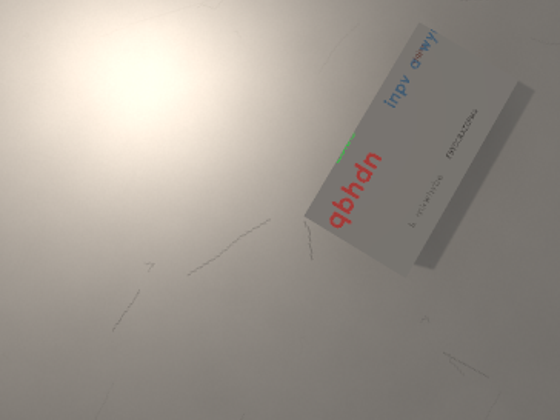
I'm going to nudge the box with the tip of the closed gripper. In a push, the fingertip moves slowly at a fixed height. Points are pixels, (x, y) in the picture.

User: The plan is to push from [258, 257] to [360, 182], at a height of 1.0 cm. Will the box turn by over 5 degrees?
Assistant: No.

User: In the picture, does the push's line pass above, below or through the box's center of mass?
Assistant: Through it

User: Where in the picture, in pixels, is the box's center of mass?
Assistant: [411, 146]
